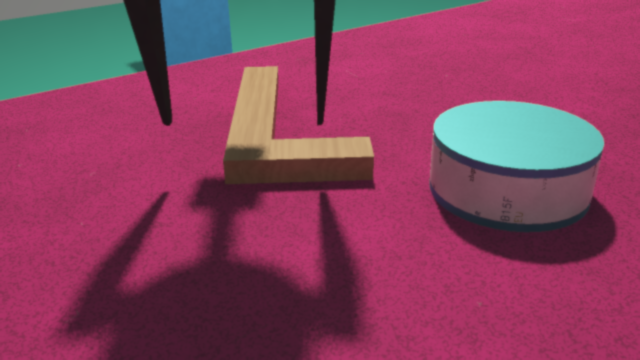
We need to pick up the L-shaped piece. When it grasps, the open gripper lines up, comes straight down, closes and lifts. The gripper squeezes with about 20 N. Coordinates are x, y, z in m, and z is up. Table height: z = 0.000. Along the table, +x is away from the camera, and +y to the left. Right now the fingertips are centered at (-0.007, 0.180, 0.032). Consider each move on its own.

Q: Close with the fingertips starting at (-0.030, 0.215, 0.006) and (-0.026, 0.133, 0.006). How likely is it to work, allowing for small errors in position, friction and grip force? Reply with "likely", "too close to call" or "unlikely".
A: unlikely

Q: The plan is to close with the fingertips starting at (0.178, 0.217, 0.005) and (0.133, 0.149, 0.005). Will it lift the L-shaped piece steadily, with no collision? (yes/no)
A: no

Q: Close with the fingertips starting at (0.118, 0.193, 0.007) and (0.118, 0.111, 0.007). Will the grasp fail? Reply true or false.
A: true
